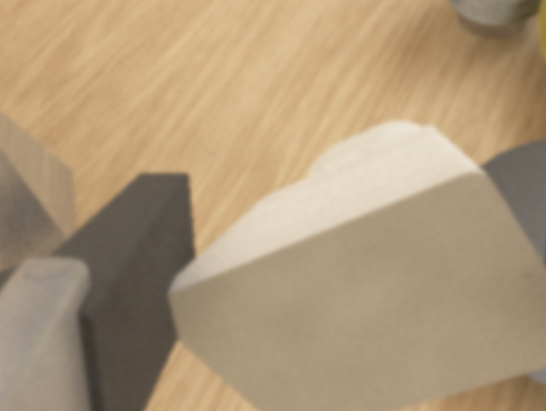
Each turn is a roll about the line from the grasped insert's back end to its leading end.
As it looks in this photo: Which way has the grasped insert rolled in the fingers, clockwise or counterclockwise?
counterclockwise
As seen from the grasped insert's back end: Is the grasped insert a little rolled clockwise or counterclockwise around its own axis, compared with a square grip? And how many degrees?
31 degrees counterclockwise
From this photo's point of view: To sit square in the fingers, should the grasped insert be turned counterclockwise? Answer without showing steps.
no
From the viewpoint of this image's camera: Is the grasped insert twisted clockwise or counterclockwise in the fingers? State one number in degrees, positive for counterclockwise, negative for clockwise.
+31
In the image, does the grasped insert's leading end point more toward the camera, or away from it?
away
